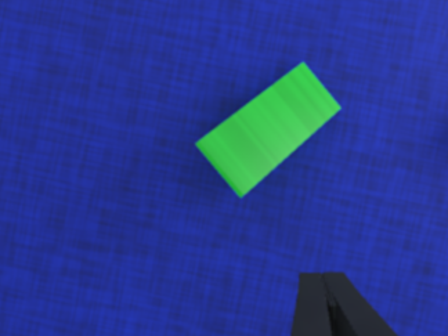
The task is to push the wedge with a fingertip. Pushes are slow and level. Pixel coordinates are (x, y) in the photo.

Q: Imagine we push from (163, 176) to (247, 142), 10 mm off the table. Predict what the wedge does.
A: It slides along with almost no turn.
